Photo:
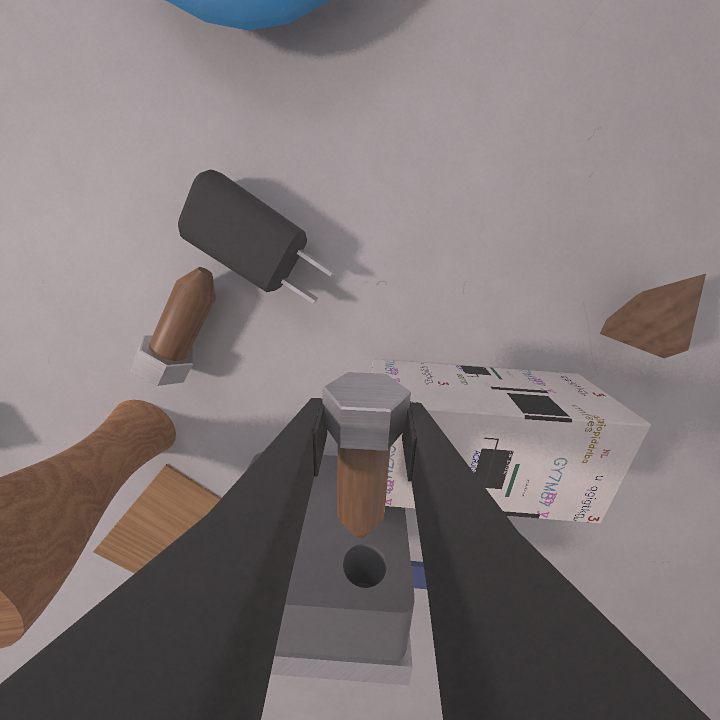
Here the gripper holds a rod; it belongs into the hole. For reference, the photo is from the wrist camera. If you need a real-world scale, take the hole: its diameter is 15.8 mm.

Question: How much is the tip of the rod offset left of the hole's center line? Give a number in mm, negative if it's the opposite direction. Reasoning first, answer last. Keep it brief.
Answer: Tip at (359, 530), hole at (364, 564)
Gap along the axis ≈ 20.3 mm
Pushed straight in, it lands at (358, 570)
Its miss has a component of 6.3 px left
Scale that way ≈ 2.79 px/mm
Offset = 6.3 / 2.79 = 2.3 mm
Answer: 2.3
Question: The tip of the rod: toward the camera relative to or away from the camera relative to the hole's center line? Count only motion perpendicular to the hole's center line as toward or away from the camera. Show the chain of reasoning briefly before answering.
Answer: Tip at (359, 530), hole at (364, 564)
Gap along the axis ≈ 20.3 mm
Pushed straight in, it lands at (358, 570)
Its miss has a component of 6.8 px toward the camera
Scale that way ≈ 2.84 px/mm
Offset = 6.8 / 2.84 = 2.4 mm
Answer: toward
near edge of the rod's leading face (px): (359, 537)
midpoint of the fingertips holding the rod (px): (365, 417)
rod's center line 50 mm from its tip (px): (366, 397)
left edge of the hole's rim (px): (343, 562)
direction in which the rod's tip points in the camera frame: [-0.03, 0.92, 0.38]
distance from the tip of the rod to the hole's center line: 3.3 mm
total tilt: 0°
